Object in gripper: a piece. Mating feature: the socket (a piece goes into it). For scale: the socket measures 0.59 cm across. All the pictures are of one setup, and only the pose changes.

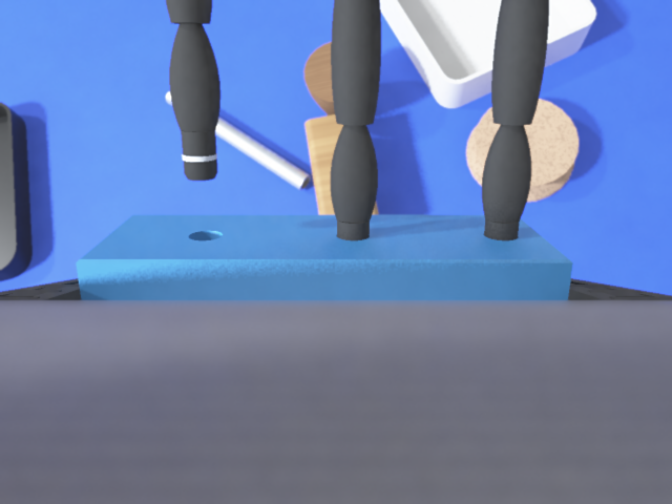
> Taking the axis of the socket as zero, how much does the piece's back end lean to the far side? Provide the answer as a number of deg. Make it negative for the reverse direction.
0
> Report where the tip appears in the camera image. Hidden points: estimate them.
(201, 178)
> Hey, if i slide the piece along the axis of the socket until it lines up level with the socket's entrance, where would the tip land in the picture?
(205, 235)

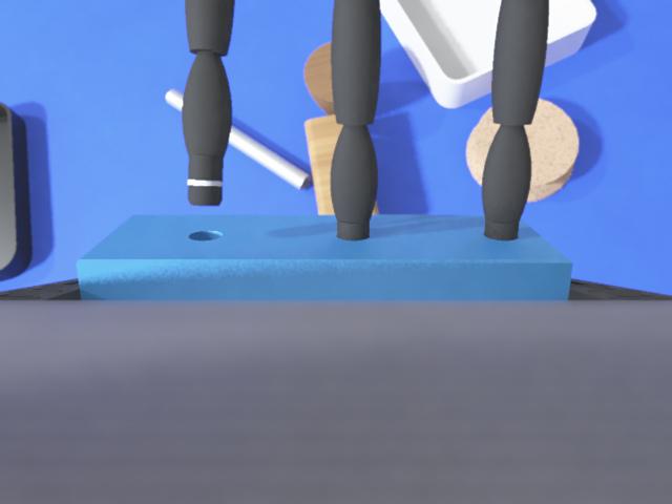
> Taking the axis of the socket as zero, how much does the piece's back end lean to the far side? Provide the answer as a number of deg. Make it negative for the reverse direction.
11
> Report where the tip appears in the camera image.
(204, 205)
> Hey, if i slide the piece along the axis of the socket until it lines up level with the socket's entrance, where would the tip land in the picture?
(207, 242)

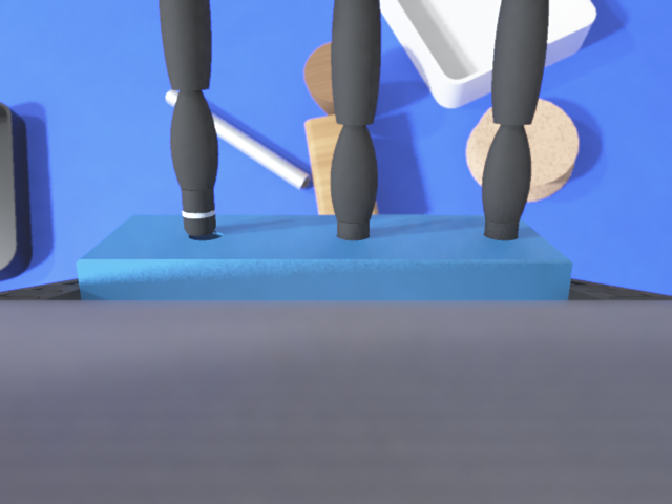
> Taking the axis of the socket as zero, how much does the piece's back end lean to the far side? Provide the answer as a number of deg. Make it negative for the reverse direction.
0
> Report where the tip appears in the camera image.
(200, 232)
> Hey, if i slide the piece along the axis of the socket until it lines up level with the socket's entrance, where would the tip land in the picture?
(200, 232)
